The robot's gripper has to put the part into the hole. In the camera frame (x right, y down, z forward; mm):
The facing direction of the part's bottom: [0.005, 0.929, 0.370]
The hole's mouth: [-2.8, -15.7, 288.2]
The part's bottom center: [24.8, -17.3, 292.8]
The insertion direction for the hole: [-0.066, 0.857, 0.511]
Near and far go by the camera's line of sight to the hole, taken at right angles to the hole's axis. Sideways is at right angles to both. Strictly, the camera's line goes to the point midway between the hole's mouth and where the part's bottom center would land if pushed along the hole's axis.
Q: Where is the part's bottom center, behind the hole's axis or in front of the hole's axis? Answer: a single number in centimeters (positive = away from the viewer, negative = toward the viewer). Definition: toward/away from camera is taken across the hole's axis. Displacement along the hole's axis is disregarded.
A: 0.69

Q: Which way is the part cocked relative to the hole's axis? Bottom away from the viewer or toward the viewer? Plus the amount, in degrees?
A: 9° toward

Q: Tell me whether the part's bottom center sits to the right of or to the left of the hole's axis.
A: Right

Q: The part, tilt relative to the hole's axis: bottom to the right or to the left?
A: Right
